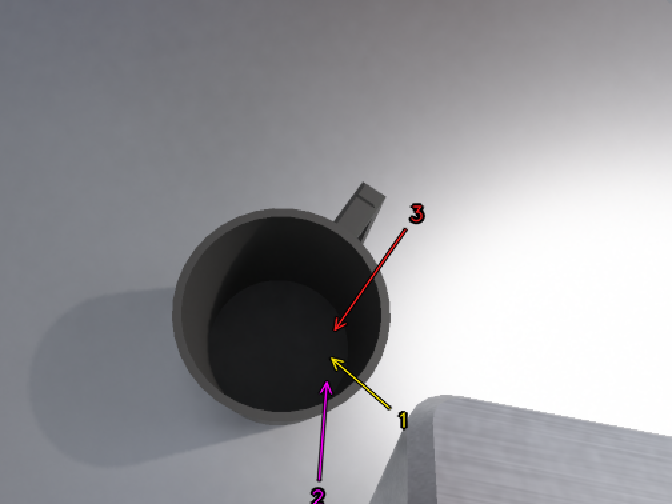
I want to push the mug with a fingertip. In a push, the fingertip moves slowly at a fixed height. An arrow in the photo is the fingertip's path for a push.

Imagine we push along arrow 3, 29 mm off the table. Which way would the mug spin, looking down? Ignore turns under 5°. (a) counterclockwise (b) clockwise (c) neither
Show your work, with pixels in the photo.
The push goes from [405, 229] to [335, 329].
In the photo, it goes mostly down.
The center of mass is at [286, 325]. Projected to the push's height, it's at [285, 330].
The push's line passes right of the center of mass.
Pushing down, right of the center of mass, turns it clockwise.
Answer: b
